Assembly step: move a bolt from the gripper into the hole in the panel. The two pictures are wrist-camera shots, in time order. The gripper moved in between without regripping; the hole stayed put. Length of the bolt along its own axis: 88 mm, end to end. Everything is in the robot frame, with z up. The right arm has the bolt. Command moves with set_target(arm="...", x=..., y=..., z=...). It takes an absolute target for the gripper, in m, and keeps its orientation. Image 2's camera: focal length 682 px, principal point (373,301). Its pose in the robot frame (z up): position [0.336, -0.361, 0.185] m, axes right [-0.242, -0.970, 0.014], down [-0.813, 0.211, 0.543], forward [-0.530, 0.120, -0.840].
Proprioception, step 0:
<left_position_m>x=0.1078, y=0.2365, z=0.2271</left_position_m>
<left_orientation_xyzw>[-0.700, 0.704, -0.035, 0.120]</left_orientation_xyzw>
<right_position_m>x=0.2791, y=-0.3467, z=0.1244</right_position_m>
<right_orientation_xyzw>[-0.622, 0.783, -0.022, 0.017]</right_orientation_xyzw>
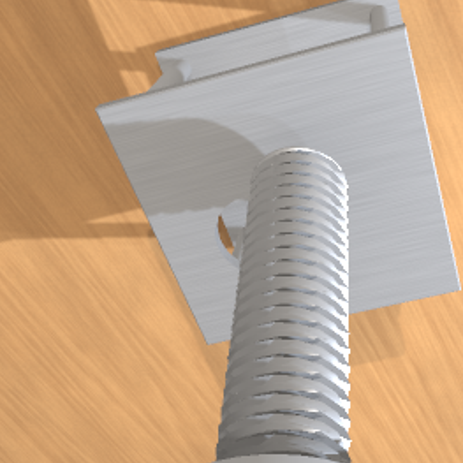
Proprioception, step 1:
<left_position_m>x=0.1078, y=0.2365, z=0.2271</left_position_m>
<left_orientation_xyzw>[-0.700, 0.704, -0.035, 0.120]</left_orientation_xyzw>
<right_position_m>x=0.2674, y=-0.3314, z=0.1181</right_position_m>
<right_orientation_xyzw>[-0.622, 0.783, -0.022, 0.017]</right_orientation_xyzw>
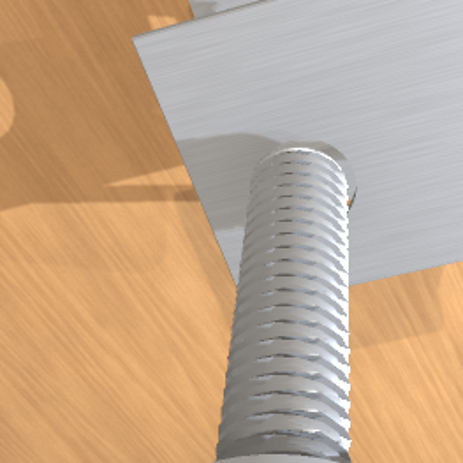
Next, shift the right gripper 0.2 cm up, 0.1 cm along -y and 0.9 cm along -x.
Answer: set_target(arm="right", x=0.2584, y=-0.3324, z=0.1201)

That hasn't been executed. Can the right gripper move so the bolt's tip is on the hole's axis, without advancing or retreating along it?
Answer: set_target(arm="right", x=0.2652, y=-0.3322, z=0.1181)
